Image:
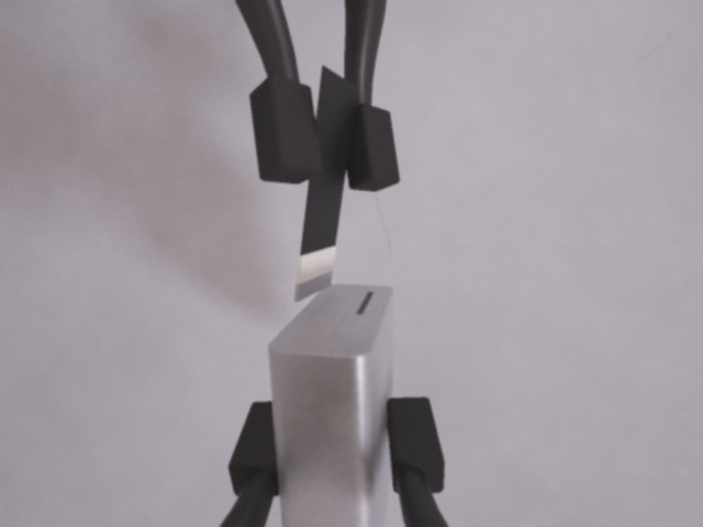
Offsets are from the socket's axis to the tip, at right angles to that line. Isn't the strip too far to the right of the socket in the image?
No
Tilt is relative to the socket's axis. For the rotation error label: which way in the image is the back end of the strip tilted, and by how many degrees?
Right, 10°
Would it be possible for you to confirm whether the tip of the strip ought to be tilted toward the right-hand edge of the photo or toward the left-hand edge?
It ought to be tilted toward the right-hand edge.
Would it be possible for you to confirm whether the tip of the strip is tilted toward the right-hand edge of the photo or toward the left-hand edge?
It is tilted toward the left-hand edge.
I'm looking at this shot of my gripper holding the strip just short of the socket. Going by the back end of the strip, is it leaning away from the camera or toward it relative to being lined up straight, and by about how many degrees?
Toward the camera, 2°
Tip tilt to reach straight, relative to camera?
2° toward the camera.
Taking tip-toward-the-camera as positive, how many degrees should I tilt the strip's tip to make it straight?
2 degrees
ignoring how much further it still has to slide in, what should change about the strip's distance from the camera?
make it closer
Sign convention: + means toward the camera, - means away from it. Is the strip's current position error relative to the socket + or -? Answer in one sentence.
The error is -.
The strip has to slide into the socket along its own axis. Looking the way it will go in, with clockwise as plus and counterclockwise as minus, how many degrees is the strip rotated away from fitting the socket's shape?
+12°
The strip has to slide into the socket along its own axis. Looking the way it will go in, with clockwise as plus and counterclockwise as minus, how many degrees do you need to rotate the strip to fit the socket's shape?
-12°
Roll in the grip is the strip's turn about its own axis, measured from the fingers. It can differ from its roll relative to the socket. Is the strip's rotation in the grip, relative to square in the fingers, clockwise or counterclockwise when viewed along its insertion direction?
Counterclockwise
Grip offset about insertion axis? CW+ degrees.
-25°
